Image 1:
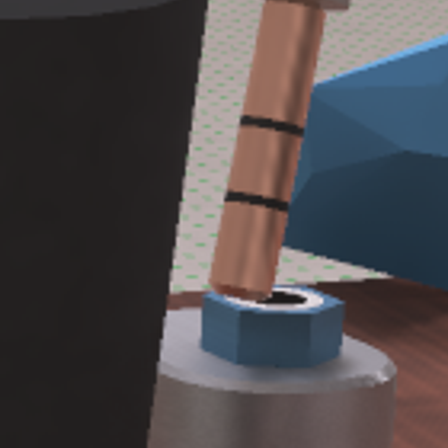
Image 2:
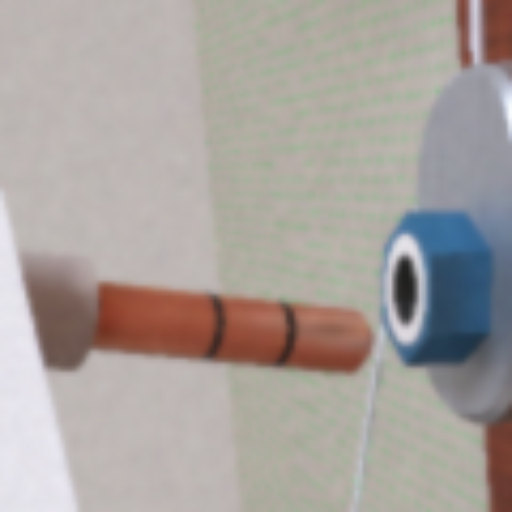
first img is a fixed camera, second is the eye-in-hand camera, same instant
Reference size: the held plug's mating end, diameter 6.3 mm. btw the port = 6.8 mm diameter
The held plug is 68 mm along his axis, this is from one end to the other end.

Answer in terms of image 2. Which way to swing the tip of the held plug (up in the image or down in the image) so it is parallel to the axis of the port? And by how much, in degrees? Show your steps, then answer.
Tip at (359, 343)
30 mm back along its center line: (75, 313)
If it were straight, that would be at (53, 353)
The difference has a component of 39.9 px up in the image
At about 10.71 px/mm, that's 39.9 / 10.71 = 3.7 mm
Its back end leans asin(3.7 / 30) = 7° that way, so its tip points down in the image
So: up, 7°
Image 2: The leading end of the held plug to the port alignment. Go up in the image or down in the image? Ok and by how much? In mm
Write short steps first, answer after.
Tip at (359, 343), port at (405, 289)
Gap along the axis ≈ 1.8 mm
Pushed straight in, it lands at (377, 342)
Its miss has a component of 51.7 px down in the image
Scale that way ≈ 10.56 px/mm
Offset = 51.7 / 10.56 = 4.9 mm
So: up, 4.9 mm
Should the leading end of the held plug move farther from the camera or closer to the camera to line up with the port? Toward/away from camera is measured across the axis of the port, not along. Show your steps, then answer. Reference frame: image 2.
Image 2: tip at (359, 343), port at (405, 289)
Image 1: tip at (238, 298), port at (273, 298)
Let g be the gap along the axis, d the offset away from image 2's camera, and s the offset downward in image 2
s ≈ 4.9 mm
In image 2 it looks 4.4 mm out along the axis: 0.94 g + 0.34 d - 0.01 s = 4.4
In image 1 it looks -3.5 mm across the axis (right is positive): -0.79 d + 0.61 s = -3.5
Solving: g = 1.8 mm, d = 8.2 mm
So: closer
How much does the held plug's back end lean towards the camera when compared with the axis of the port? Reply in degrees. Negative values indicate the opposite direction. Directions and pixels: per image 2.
15
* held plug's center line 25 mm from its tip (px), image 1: (287, 48)
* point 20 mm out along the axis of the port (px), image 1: (285, 101)
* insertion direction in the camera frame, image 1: [-0.06, 0.99, 0.12]
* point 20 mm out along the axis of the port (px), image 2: (189, 296)
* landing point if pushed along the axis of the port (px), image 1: (237, 316)
